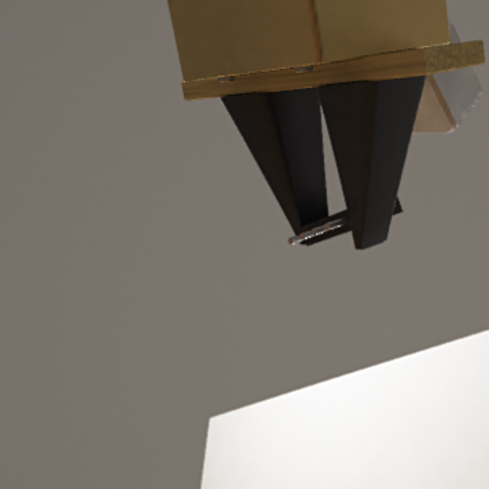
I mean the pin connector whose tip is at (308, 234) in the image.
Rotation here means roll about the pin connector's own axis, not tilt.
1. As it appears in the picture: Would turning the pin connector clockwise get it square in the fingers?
yes
